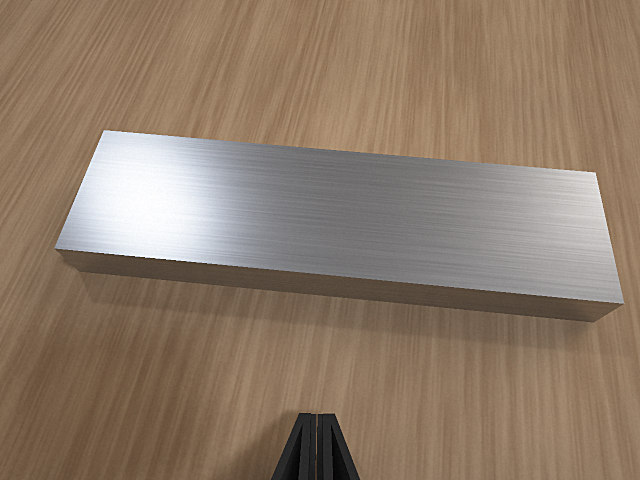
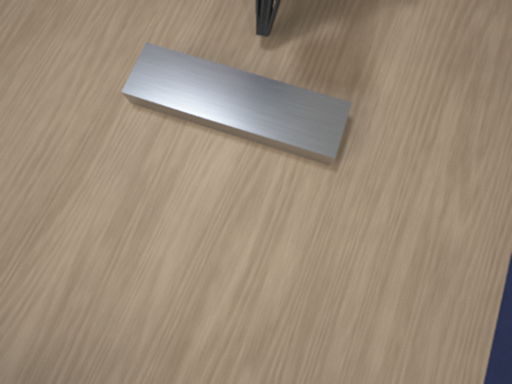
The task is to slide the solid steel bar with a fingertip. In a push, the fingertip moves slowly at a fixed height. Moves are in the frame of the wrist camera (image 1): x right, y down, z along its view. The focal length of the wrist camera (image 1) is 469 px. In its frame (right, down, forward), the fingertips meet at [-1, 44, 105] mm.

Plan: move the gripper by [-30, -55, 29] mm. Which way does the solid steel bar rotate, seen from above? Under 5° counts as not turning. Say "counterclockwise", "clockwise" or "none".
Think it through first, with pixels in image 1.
The push goes from [316, 435] to [211, 201].
In image 1, it goes mostly up.
The center of mass is at [337, 221].
The push's line passes left of the center of mass.
Pushing up, left of the center of mass, turns it clockwise.
Answer: clockwise
